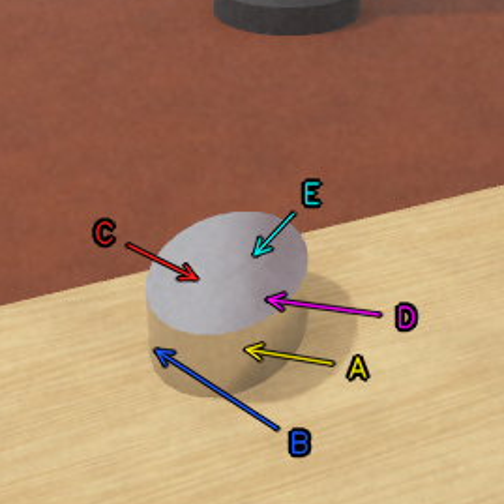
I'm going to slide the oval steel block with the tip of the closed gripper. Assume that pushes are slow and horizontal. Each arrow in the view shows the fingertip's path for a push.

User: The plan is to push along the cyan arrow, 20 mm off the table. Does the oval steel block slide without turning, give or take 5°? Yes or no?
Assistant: Yes
